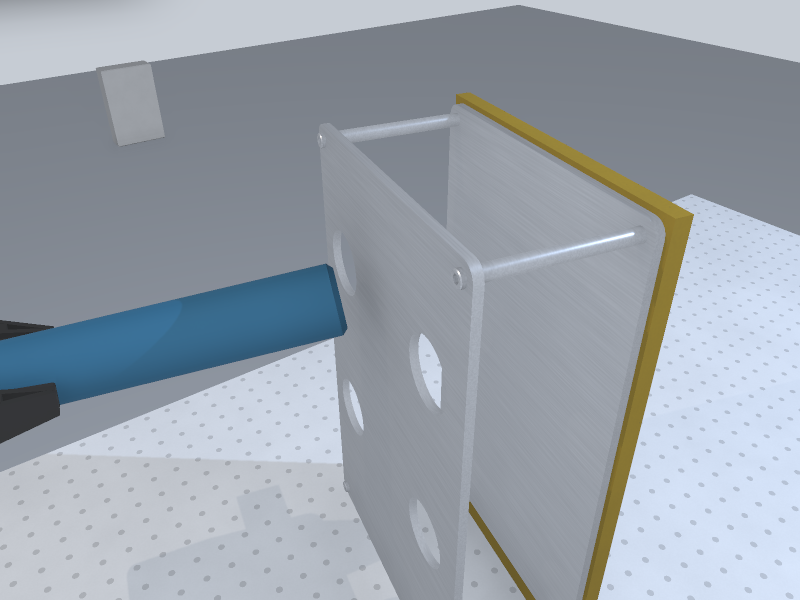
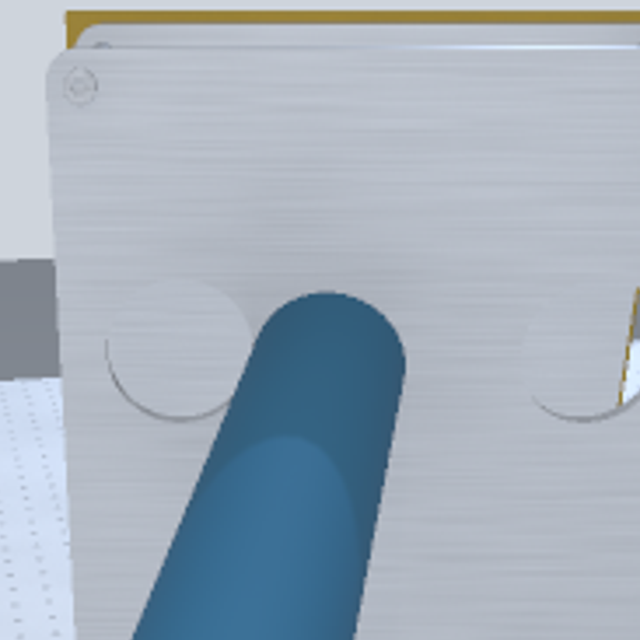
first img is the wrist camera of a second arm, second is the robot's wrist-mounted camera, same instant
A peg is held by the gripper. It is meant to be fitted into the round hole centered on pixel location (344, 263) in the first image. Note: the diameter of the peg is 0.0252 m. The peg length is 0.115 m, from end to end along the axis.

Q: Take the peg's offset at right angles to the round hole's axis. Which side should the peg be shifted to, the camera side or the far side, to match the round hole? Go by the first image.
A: The far side, 22 mm.
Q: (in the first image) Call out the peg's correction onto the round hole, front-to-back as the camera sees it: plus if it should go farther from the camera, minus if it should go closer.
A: +22 mm
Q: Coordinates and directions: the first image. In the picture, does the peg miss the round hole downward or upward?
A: It misses downward in the picture.
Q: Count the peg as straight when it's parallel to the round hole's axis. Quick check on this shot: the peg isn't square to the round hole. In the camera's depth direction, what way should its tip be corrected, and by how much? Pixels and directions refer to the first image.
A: Away from the camera, 14°
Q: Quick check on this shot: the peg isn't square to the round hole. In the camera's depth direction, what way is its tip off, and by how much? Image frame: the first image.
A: Toward the camera, 14°
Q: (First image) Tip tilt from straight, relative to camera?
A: 14° toward the camera.
